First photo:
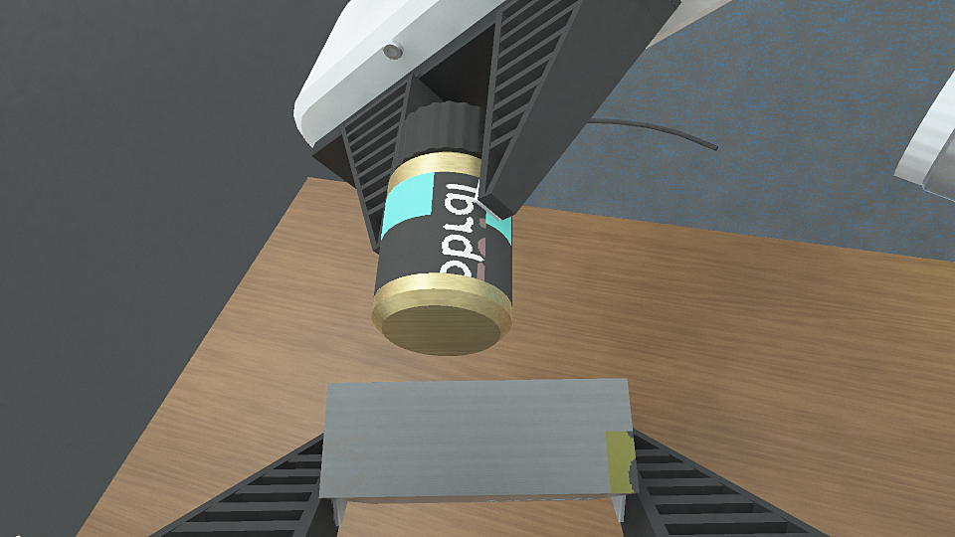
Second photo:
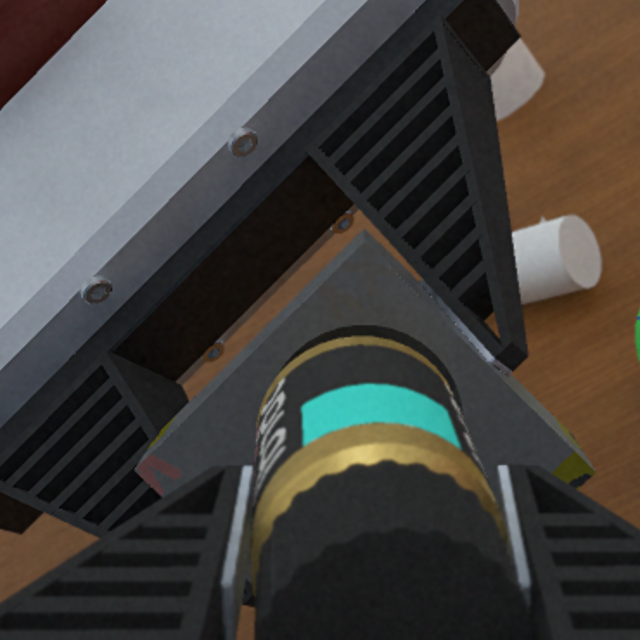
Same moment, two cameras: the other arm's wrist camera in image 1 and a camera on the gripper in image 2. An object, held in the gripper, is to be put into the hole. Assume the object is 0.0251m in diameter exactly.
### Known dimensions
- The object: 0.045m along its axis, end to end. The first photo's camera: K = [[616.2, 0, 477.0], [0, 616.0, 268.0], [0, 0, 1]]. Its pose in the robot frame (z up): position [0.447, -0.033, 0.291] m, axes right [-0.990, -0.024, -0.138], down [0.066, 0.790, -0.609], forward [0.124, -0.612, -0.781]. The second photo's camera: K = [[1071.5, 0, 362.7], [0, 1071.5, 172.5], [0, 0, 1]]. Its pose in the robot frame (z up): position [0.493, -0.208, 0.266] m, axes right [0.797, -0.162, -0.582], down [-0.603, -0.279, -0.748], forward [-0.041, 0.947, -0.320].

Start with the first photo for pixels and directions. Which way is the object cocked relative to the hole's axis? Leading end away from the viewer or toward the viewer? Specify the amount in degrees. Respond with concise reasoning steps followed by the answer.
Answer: Leading end at (441, 332)
30 mm back along its center line: (449, 197)
If it were straight, that would be at (442, 184)
The difference has a component of 11.4 px away from the viewer
At about 2.46 px/mm, that's 11.4 / 2.46 = 4.6 mm
Its rear end leans asin(4.6 / 30) = 9° that way, so its leading end points toward the viewer
=> toward, 9 degrees

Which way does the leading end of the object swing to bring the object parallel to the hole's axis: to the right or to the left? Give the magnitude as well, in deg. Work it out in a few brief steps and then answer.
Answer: Leading end at (441, 332)
30 mm back along its center line: (449, 197)
If it were straight, that would be at (442, 184)
The difference has a component of 7.4 px to the right
At about 5.03 px/mm, that's 7.4 / 5.03 = 1.5 mm
Its rear end leans asin(1.5 / 30) = 3° that way, so its leading end points to the left
=> right, 3 degrees

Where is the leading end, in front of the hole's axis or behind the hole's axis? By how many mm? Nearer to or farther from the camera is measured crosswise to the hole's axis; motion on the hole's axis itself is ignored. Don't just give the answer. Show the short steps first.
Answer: The first photo: leading end at (441, 332), hole at (451, 401)
The second photo: leading end at (357, 425), hole at (364, 422)
Let g be the gap along the axis, d the offset away from the first photo's camera, and s the offset to the right in the first photo
s ≈ -1.8 mm
In the first photo it looks 11.9 mm out along the axis: 0.99 g - 0.17 d = 11.9
In the second photo it looks -0.8 mm across the axis (right is positive): 0.75 d - 0.66 s = -0.8
Solving: g = 11.6 mm, d = -2.7 mm
=> in front, 2.7 mm

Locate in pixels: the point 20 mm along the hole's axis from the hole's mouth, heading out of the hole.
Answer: (451, 293)

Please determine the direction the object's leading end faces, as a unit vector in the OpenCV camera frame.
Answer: [-0.03, 0.86, -0.51]

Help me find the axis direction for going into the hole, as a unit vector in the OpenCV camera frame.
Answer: [0.02, 0.93, -0.37]

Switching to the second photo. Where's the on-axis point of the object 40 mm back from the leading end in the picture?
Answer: (390, 621)

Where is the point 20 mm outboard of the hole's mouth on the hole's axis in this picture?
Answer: (363, 473)

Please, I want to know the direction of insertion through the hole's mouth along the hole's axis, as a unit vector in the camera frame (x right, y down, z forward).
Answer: [0.00, -0.06, 1.00]

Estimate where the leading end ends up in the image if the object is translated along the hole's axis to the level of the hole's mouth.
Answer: (358, 400)

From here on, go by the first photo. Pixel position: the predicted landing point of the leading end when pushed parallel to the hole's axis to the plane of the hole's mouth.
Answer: (440, 398)

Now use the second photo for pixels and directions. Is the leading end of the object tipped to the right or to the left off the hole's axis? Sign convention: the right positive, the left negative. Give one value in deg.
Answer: -5
